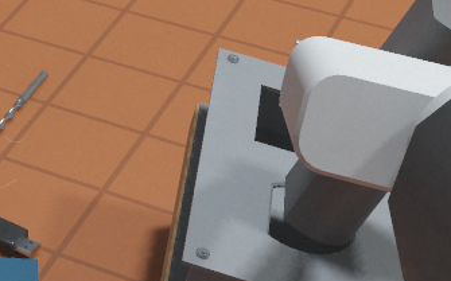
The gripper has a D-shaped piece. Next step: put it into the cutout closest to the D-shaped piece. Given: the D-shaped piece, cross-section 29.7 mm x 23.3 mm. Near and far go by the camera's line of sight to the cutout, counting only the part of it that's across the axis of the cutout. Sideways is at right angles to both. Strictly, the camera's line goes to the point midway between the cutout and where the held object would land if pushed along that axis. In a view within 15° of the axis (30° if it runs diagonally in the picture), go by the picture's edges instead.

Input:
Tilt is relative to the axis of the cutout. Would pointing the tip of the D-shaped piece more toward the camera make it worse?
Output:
Yes

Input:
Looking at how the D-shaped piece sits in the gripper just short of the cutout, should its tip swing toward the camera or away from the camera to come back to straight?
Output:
Its tip should swing 7° away from the camera.

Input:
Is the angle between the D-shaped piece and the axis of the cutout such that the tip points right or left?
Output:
Left

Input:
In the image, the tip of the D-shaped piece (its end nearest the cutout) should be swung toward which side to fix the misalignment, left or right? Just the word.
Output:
right

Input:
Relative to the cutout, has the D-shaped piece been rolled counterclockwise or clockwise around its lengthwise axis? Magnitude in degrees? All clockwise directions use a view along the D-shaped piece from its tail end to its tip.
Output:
0°

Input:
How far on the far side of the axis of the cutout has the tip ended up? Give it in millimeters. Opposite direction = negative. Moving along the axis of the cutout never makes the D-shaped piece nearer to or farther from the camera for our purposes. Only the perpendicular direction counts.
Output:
-0.4
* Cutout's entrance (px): [301, 217]
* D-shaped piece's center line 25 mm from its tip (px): [352, 152]
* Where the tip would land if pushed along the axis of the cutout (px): [305, 219]
